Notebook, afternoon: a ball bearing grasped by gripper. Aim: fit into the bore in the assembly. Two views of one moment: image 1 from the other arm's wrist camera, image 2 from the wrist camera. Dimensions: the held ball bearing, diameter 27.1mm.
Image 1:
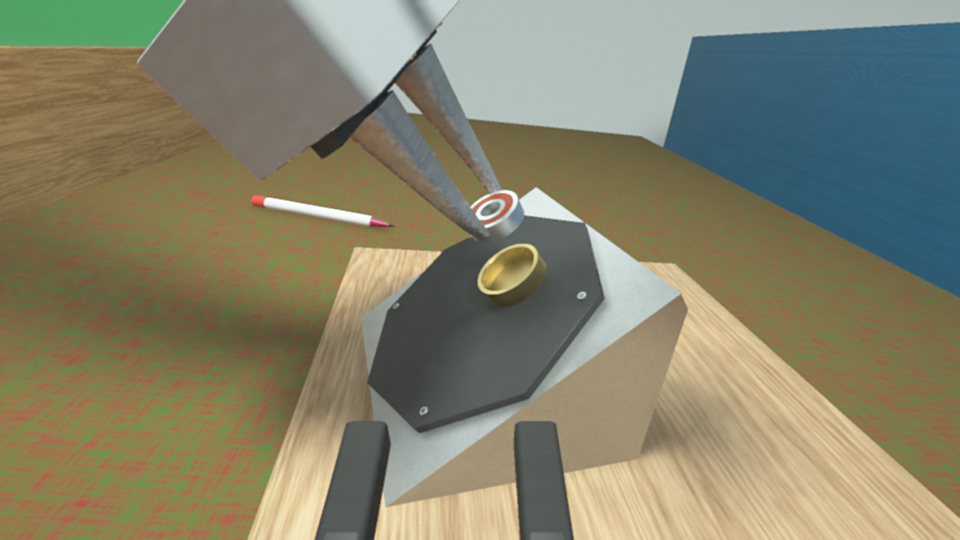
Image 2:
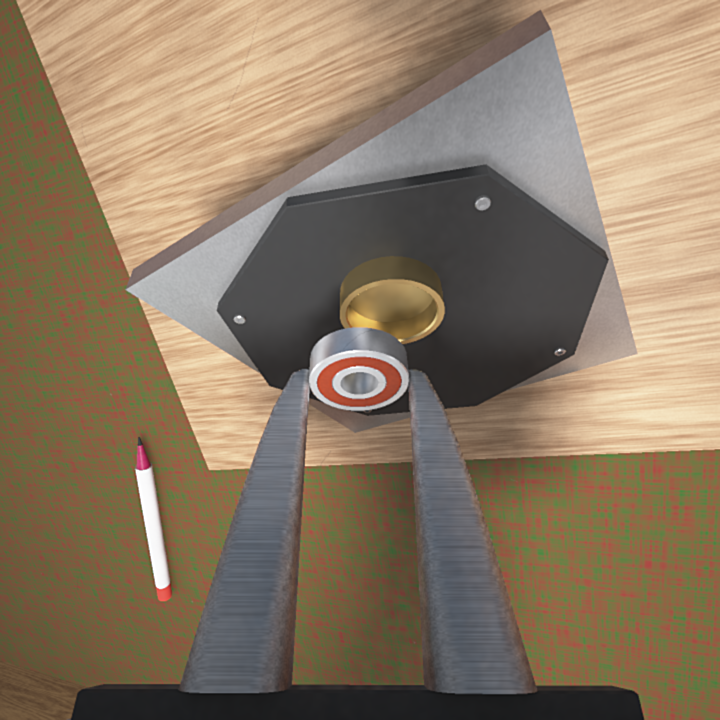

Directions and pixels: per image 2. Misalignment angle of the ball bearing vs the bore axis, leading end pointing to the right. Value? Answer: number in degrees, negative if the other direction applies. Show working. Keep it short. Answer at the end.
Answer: Leading end at (358, 360)
10 mm back along its center line: (359, 389)
If it were straight, that would be at (358, 391)
The difference has a component of 0.9 px to the right
At about 3.72 px/mm, that's 0.9 / 3.72 = 0.2 mm
Its rear end leans asin(0.2 / 10) = 1° that way, so its leading end points to the left
Answer: -1

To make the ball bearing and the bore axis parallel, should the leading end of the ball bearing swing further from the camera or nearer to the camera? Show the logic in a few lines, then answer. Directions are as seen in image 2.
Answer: If it were straight, the ball bearing would be seen about 57° from end-on
It's seen about 51° from end-on
Its rear end leans 57 - 51 = 6° nearer to the camera, so its leading end points further from the camera
Answer: nearer

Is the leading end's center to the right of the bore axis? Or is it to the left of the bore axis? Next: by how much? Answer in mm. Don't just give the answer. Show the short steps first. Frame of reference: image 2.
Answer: Leading end at (358, 360), bore at (391, 315)
Gap along the axis ≈ 19.2 mm
Pushed straight in, it lands at (358, 307)
Its miss has a component of 33.4 px to the left
Scale that way ≈ 3.25 px/mm
Offset = 33.4 / 3.25 = 10.3 mm
Answer: left, 10.3 mm

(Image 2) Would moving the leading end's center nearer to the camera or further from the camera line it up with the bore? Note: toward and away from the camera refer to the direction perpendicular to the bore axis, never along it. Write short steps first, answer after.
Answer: Image 2: leading end at (358, 360), bore at (391, 315)
Image 1: leading end at (497, 222), bore at (507, 268)
Let g be the gap along the axis, d the offset away from image 2's camera, and s the offset to the right in image 2
s ≈ -10.3 mm
In image 2 it looks 12.0 mm out along the axis: 0.78 g + 0.62 d + 0.03 s = 12.0
In image 1 it looks 8.8 mm across the axis (right is positive): -0.87 d - 0.49 s = 8.8
Solving: g = 19.2 mm, d = -4.3 mm
Answer: further
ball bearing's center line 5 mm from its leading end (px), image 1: (493, 214)
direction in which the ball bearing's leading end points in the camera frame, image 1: [0.43, 0.69, 0.58]
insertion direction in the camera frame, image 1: [0.52, 0.68, 0.52]
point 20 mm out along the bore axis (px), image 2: (395, 369)
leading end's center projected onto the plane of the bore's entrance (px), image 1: (517, 251)

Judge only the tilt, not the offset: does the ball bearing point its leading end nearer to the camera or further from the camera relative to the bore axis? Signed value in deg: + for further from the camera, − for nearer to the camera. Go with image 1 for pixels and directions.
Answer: +4
